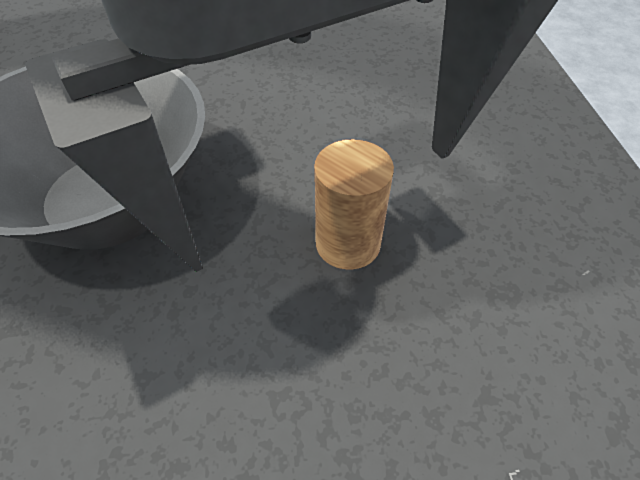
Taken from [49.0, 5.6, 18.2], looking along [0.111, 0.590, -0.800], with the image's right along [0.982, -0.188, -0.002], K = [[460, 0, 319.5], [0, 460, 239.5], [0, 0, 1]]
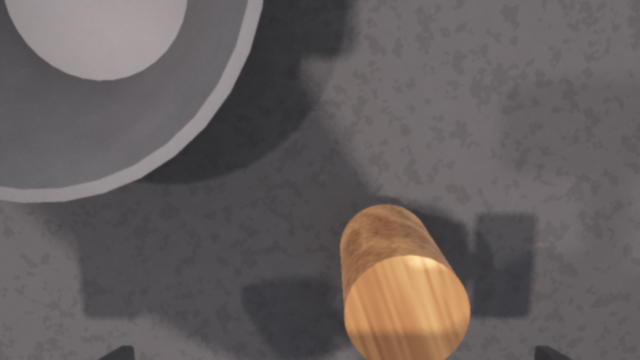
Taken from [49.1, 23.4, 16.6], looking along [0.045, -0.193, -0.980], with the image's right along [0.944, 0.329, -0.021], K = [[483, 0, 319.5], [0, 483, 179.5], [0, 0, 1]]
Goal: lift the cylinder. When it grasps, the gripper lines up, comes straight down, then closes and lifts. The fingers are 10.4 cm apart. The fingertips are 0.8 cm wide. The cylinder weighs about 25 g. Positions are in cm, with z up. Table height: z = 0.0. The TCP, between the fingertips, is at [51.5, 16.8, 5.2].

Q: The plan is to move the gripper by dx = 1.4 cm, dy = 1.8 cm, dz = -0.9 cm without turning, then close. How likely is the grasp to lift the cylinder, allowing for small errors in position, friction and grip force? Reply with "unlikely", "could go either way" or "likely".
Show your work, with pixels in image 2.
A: Open fingertips: [214, 299] and [595, 298]
Their height above the table: 4.2 cm
Way in: clear.
The fingers overlap it by 0.9 cm from their tips.
Width at the pads: 3.1 cm
Once gripped, the pads press on it head-on.
Weight: about 25 g
Center of mass: [393, 275], 0.0 cm horizontally from the middle of where it's gripped
The pads can hold that.
Answer: likely
